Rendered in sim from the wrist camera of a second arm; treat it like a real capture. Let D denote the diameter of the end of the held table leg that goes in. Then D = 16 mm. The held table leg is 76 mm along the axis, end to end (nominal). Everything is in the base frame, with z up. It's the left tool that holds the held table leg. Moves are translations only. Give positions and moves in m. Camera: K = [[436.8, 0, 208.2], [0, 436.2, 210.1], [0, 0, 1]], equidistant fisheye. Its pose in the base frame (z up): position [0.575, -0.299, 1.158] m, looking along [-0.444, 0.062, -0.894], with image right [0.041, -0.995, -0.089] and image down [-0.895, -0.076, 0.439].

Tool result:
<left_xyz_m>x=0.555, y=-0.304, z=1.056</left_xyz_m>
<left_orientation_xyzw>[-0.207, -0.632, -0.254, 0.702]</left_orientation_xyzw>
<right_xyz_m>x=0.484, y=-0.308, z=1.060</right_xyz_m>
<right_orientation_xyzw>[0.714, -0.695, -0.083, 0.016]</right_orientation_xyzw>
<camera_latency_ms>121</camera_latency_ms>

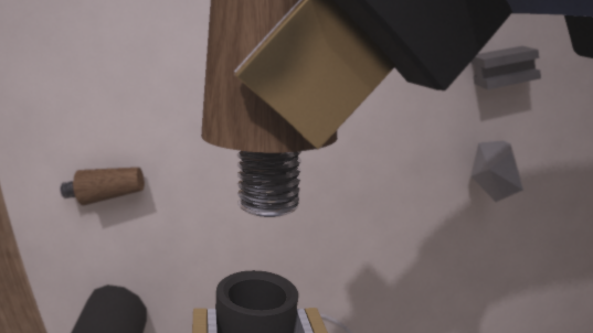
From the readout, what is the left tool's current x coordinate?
0.555

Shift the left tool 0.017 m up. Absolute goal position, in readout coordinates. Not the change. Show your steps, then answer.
Now at x=0.555, y=-0.304, z=1.056
Move by x=0.000, y=0.000, z=0.017
x: 0.555 + 0.000 = 0.555
y: -0.304 + 0.000 = -0.304
z: 1.056 + 0.017 = 1.073
Answer: x=0.555, y=-0.304, z=1.073

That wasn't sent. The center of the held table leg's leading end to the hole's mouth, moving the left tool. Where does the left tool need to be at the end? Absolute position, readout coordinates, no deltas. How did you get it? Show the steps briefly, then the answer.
Now at x=0.555, y=-0.304, z=1.056
Move by x=-0.027, y=0.000, z=0.000
x: 0.555 - 0.027 = 0.528
y: -0.304 + 0.000 = -0.304
z: 1.056 + 0.000 = 1.056
Answer: x=0.528, y=-0.304, z=1.056
